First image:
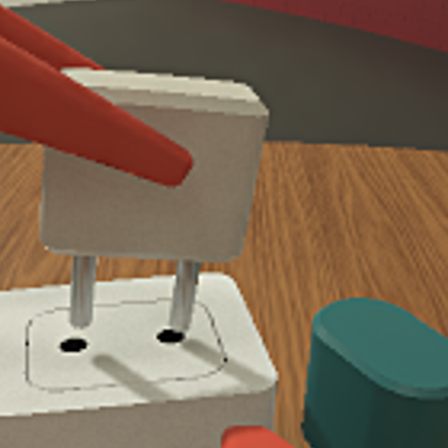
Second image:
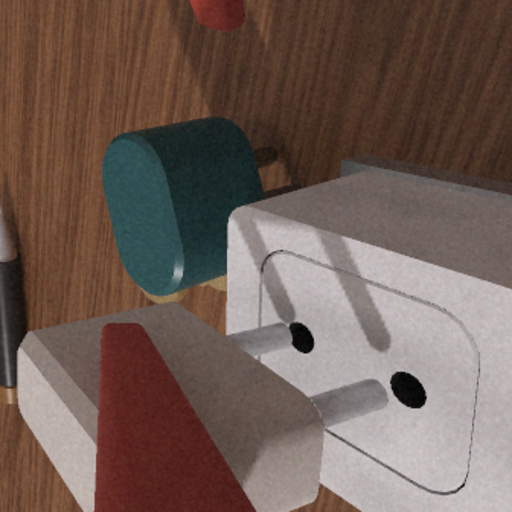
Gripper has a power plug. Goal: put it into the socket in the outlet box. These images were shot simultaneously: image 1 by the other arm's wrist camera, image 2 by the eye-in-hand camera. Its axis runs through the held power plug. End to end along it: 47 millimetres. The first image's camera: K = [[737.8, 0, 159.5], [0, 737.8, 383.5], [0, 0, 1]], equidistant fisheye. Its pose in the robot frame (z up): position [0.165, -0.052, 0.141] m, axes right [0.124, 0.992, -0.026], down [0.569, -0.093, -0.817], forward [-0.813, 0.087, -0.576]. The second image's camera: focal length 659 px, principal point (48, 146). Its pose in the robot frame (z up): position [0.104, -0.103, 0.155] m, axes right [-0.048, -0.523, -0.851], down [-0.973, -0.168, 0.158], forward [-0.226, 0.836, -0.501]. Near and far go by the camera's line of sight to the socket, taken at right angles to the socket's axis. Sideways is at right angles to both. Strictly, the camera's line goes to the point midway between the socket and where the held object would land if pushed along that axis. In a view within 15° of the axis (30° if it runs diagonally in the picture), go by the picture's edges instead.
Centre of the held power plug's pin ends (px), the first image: (129, 325)
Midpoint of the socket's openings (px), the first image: (122, 340)
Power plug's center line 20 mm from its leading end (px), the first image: (140, 231)
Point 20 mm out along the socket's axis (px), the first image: (116, 246)
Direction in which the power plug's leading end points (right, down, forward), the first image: [-0.12, 0.79, 0.60]
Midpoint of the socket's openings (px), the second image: (350, 361)
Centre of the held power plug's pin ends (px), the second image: (327, 361)
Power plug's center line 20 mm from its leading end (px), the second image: (226, 390)
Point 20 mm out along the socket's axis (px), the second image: (265, 405)
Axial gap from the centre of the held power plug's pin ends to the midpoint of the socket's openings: 0.35 cm
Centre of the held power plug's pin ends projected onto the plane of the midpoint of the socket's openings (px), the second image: (341, 354)
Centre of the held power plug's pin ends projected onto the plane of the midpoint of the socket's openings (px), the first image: (130, 341)
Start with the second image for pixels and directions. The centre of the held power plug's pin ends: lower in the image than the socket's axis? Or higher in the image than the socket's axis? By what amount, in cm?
0.15 cm higher
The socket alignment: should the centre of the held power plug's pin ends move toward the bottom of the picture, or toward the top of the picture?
Down
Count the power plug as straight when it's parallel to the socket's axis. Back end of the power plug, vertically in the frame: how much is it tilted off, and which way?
8°, up
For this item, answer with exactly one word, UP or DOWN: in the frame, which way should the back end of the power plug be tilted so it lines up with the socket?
DOWN
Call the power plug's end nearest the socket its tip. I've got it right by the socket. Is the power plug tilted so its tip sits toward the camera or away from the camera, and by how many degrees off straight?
Tip toward the camera, 4°
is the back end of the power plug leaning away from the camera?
yes
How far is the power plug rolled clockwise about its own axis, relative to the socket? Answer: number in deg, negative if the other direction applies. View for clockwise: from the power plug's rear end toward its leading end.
1
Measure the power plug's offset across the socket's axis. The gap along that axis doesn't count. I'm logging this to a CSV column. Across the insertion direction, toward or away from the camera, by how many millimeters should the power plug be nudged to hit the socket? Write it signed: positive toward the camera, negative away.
0.7
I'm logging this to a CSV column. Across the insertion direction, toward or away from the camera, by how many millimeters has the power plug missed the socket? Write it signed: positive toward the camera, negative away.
-0.7
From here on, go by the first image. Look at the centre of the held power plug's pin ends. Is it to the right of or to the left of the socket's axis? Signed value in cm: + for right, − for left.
0.16
